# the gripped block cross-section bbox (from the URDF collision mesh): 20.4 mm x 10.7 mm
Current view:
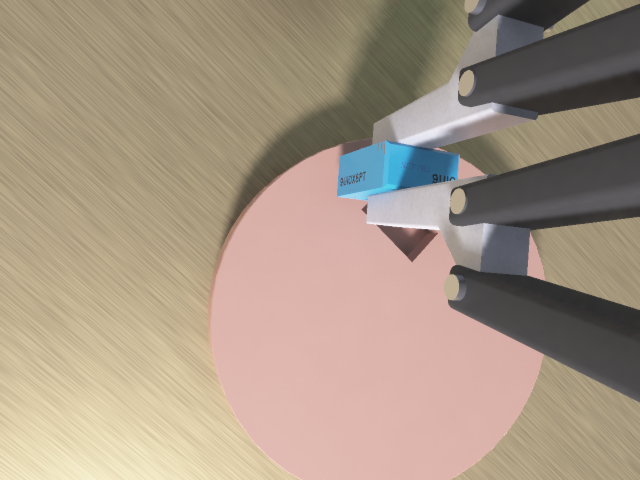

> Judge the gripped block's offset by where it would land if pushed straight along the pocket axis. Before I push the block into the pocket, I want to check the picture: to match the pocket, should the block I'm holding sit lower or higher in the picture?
lower

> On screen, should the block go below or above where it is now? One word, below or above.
below

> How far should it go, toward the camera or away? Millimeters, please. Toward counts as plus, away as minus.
-8.5 mm

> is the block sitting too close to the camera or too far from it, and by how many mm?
too close to the camera, 8.5 mm

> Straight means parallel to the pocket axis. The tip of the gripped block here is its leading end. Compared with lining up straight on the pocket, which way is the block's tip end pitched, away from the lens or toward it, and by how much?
Toward the lens, 9°

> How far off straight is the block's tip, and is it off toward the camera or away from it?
9°, toward the camera

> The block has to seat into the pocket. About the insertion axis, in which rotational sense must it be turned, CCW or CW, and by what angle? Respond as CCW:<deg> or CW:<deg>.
CW:39
